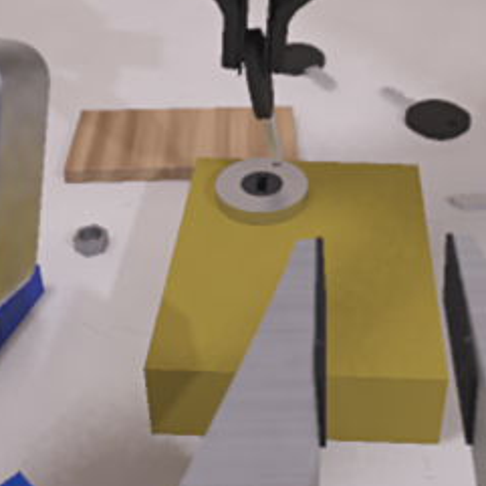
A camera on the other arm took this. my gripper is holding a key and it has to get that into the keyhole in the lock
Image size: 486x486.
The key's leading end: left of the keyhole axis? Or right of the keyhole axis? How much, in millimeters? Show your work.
Lower end at (278, 164), keyhole at (261, 183)
Gap along the axis ≈ 5.5 mm
Pushed straight in, it lands at (278, 179)
Its miss has a component of 16.4 px right
Scale that way ≈ 3.33 px/mm
Offset = 16.4 / 3.33 = 4.9 mm
So: 4.9 mm right
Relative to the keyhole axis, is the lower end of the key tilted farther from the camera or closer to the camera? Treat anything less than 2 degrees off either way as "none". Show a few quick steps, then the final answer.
If it were straight, the key would be seen about 55° from end-on
It's seen about 59° from end-on
Its rear end leans 59 - 55 = 4° farther from the camera, so its lower end points closer to the camera
So: closer
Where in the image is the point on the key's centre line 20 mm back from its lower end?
(266, 106)
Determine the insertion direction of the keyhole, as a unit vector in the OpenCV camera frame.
[-0.02, 0.85, 0.53]
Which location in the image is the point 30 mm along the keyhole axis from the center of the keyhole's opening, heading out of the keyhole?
(260, 97)
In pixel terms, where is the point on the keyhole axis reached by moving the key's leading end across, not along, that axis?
(261, 168)
